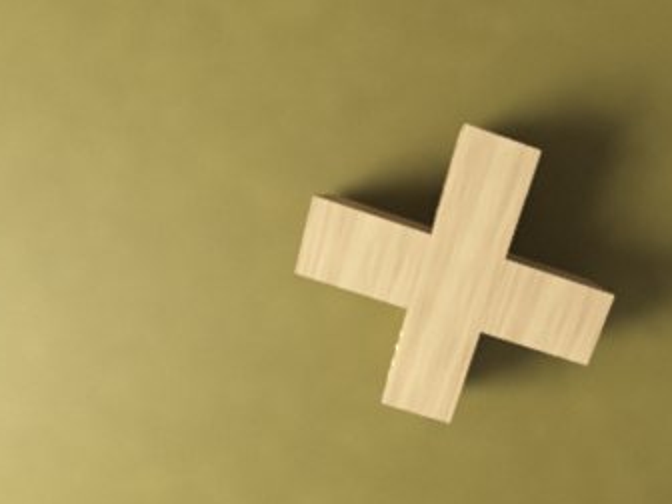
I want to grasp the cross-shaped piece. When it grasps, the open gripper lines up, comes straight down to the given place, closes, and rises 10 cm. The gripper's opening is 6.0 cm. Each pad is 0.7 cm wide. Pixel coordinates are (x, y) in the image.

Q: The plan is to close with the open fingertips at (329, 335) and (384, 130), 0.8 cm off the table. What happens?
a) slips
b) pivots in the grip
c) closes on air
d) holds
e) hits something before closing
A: d
